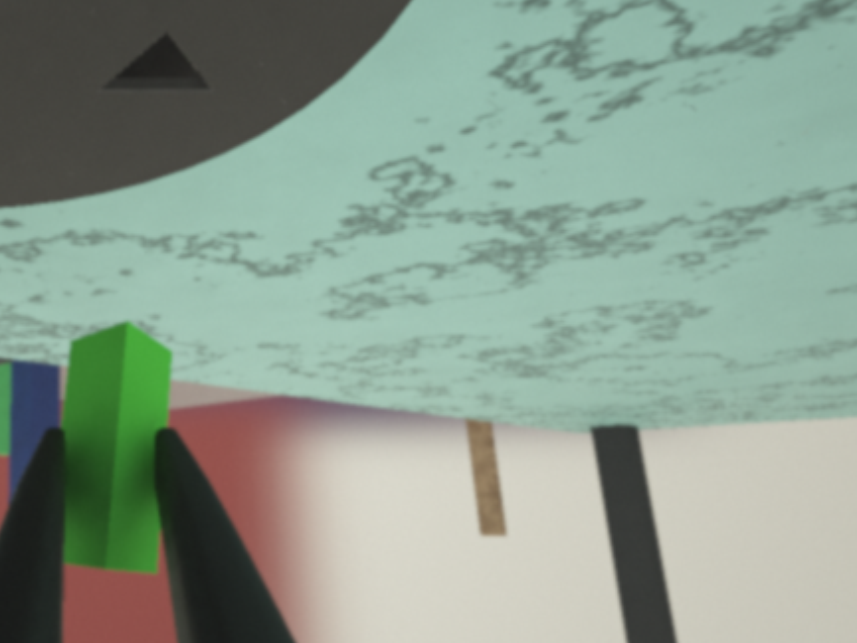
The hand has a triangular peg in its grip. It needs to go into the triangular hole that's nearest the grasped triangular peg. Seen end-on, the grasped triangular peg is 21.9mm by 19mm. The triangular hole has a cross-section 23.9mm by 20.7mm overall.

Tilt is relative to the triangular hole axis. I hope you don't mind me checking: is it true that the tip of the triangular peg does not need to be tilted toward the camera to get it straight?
No
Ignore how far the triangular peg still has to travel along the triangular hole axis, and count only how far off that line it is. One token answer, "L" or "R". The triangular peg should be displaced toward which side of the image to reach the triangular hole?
R
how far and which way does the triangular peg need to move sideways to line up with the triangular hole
9 mm right
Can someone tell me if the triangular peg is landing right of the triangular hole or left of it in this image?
It's landing left of it.
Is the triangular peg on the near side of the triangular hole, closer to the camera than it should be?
No
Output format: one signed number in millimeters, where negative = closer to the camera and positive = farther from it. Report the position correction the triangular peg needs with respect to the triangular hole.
-12
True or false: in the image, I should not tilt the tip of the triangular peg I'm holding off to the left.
False
